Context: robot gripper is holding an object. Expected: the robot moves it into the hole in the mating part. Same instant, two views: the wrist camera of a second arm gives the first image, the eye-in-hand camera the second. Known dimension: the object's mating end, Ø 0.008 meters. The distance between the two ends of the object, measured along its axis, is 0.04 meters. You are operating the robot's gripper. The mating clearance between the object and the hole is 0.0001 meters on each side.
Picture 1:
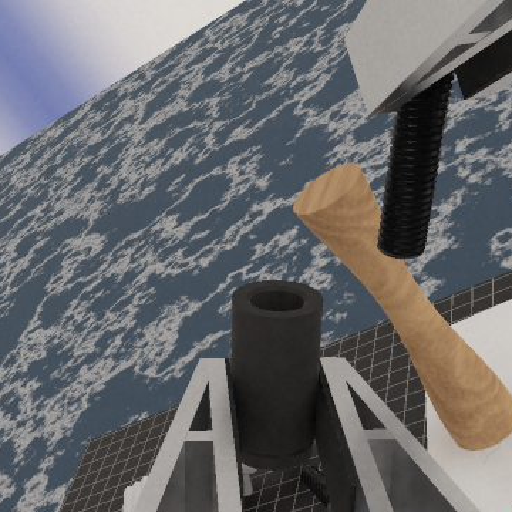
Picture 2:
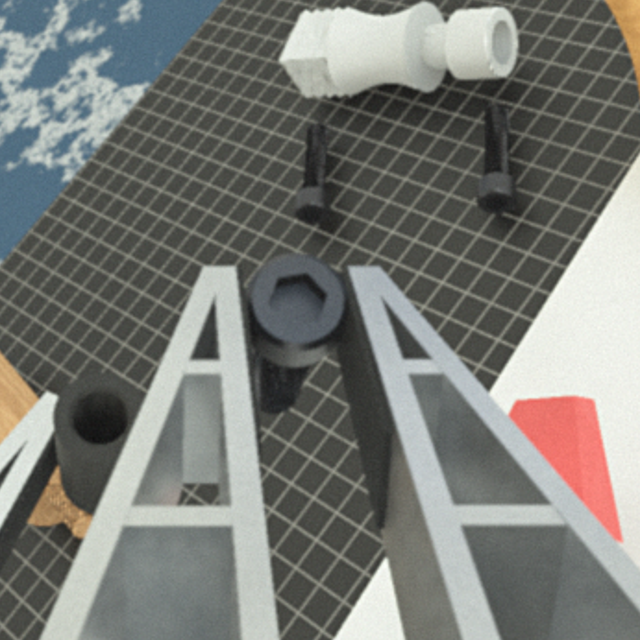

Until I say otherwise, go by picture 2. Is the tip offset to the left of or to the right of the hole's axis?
right

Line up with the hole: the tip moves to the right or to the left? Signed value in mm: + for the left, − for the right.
24.5

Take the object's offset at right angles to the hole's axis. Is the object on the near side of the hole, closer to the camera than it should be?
No

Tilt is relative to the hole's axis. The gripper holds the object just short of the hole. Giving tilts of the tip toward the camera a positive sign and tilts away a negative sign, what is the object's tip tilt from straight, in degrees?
-7°

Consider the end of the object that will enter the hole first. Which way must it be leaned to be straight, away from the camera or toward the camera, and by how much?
Toward the camera, 7°
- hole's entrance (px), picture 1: (277,298)
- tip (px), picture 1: (400,248)
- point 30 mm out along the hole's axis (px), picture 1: (285,101)
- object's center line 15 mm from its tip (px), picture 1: (413,163)
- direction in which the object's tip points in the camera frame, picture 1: [-0.02, 0.83, 0.55]
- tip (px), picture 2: (272,389)
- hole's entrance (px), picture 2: (100,416)
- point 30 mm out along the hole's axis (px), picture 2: (96,332)
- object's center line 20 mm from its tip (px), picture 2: (284,348)
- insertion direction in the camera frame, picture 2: [-0.04, 0.47, 0.88]
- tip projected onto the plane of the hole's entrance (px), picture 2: (271,394)
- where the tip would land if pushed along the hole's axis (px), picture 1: (399,262)

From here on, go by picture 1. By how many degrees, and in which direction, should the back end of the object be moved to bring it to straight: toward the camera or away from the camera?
6°, away from the camera

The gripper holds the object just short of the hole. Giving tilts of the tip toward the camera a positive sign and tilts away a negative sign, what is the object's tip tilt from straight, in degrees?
-6°
